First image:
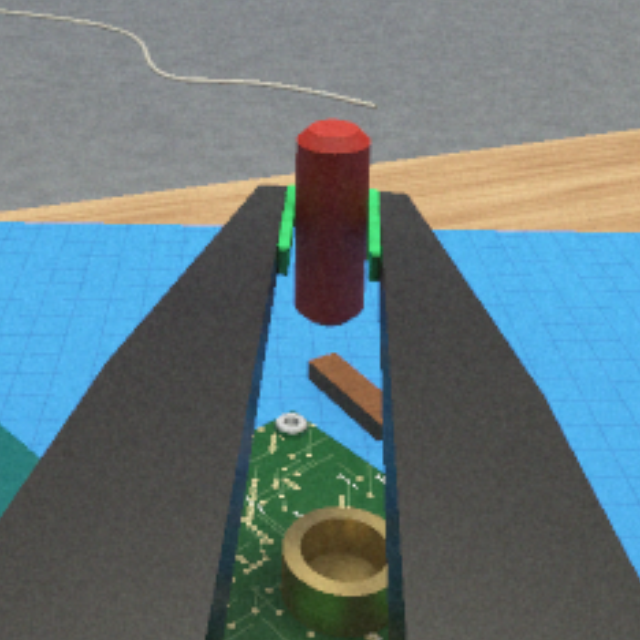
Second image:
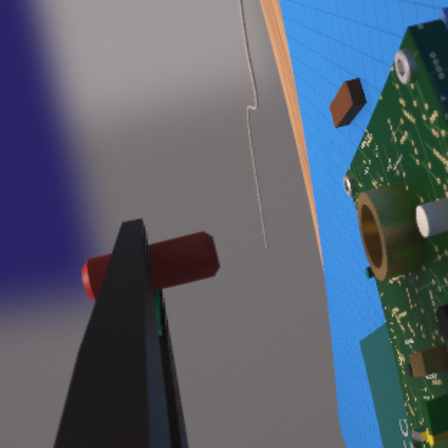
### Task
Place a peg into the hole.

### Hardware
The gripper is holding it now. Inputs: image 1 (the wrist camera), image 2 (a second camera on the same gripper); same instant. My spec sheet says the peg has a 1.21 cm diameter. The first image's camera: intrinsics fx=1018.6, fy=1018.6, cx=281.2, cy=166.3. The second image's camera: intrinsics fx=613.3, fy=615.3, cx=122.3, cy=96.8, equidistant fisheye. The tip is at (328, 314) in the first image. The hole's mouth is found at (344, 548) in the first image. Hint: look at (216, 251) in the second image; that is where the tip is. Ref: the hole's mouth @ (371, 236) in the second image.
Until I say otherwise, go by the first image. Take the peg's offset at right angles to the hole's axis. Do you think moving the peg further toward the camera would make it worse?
No
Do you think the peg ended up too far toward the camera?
No
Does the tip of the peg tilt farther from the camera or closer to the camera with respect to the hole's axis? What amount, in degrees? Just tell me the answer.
1.3° farther
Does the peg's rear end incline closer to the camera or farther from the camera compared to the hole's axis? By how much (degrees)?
1.3° closer
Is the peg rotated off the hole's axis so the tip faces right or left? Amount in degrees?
1.6° right
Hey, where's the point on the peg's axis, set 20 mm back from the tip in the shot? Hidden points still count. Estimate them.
(331, 210)
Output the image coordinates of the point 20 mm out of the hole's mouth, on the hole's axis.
(351, 452)
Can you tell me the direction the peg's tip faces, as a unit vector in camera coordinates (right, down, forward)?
[-0.01, 0.92, 0.39]
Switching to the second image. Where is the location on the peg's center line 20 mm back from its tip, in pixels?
(140, 270)
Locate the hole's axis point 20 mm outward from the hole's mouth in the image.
(289, 257)
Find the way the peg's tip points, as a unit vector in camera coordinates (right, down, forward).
[0.96, -0.26, -0.08]
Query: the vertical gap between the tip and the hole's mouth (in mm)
36.0
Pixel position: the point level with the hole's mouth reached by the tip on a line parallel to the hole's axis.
(351, 218)
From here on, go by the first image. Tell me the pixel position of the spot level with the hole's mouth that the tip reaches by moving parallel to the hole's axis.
(318, 482)
